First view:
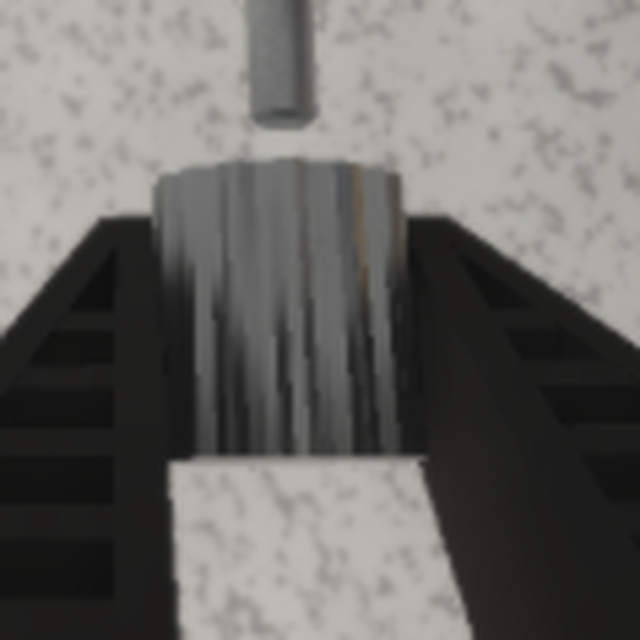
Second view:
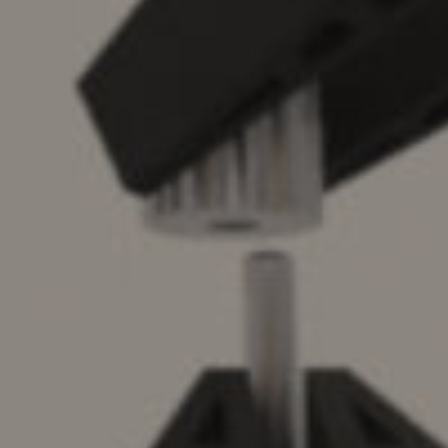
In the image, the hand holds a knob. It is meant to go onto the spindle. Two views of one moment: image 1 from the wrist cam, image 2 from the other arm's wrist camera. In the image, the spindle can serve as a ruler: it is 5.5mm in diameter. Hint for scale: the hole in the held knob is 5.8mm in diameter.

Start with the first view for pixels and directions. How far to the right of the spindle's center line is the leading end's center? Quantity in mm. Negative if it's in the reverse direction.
-0.8

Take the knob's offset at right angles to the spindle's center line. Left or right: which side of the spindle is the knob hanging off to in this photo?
left

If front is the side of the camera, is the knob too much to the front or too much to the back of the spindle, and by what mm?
Too much to the back, 4.5 mm.

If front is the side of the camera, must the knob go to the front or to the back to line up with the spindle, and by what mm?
To the front, 4.5 mm.

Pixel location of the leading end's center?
x=277, y=181

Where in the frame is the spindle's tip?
x=284, y=125

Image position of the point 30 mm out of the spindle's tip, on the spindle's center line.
x=308, y=570

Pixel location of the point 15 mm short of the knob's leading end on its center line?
x=287, y=390

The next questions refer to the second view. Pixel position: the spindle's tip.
x=268, y=254

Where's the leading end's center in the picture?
x=232, y=225

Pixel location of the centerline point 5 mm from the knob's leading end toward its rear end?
x=231, y=179

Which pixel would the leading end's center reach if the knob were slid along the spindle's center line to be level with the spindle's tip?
x=232, y=258

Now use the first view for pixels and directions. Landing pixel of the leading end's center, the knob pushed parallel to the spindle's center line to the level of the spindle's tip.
x=274, y=137
